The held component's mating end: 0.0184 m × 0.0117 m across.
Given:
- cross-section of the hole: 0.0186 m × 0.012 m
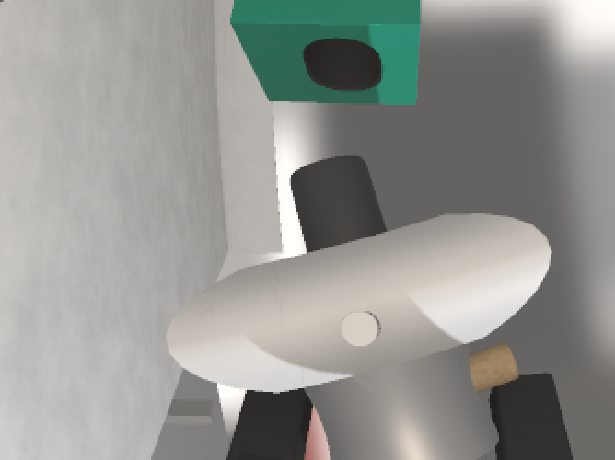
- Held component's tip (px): (329, 174)
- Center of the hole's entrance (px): (343, 67)
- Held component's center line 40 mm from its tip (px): (406, 427)
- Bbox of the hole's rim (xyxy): [305, 39, 379, 90]
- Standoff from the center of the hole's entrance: 19 mm
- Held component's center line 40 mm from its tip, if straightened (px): (316, 438)
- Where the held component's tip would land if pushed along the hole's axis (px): (338, 63)
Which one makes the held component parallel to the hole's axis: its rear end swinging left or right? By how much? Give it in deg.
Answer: Left, 18°
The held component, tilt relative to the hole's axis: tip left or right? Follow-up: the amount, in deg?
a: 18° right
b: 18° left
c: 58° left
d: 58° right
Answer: b
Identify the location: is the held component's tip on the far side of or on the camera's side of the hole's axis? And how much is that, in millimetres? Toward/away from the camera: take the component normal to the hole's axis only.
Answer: Camera's side, 1 mm
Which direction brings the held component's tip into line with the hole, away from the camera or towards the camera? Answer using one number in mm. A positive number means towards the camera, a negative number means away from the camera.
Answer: -1
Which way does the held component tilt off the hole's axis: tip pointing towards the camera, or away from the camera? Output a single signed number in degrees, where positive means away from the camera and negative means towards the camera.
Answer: 0
